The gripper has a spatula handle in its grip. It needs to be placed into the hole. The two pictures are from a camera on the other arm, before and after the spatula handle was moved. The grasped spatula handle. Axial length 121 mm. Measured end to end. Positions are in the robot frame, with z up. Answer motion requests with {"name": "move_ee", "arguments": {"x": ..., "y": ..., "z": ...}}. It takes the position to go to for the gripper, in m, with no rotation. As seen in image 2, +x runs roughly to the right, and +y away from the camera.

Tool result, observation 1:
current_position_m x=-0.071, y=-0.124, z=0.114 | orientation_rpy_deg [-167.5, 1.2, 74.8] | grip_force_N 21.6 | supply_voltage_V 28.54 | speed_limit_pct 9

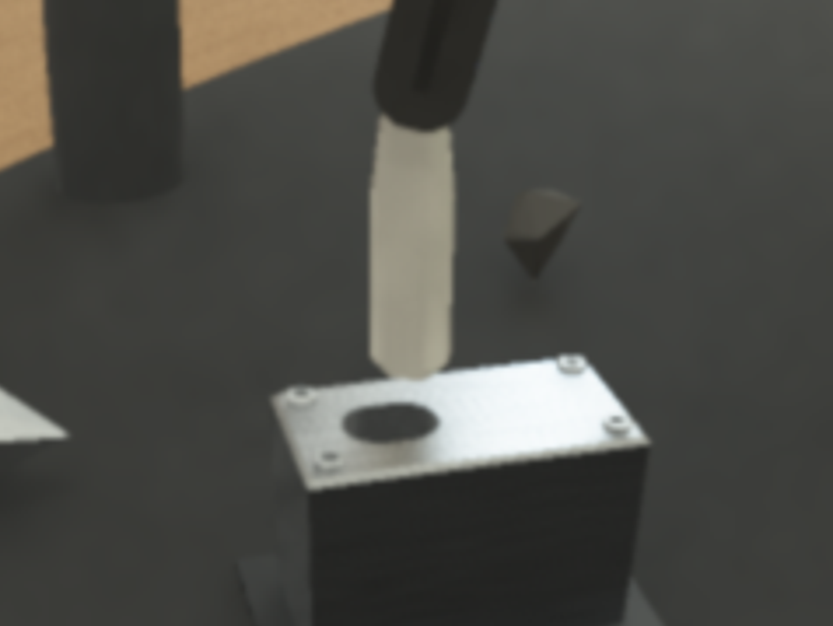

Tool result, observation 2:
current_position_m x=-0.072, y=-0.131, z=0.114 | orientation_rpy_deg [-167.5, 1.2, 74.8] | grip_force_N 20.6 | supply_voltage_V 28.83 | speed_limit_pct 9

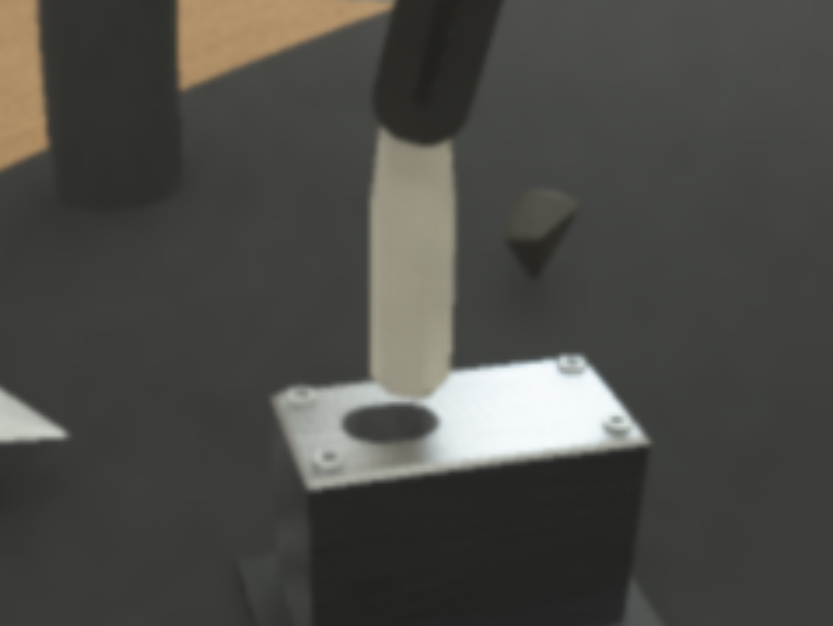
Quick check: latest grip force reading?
20.6 N
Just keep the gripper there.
{"name": "move_ee", "arguments": {"x": -0.072, "y": -0.131, "z": 0.114}}
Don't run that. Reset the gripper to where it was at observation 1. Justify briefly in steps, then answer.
Now at x=-0.072, y=-0.131, z=0.114
Move by x=0.001, y=0.007, z=0.000
x: -0.072 + 0.001 = -0.071
y: -0.131 + 0.007 = -0.124
z: 0.114 + 0.000 = 0.114
Answer: {"name": "move_ee", "arguments": {"x": -0.071, "y": -0.124, "z": 0.114}}
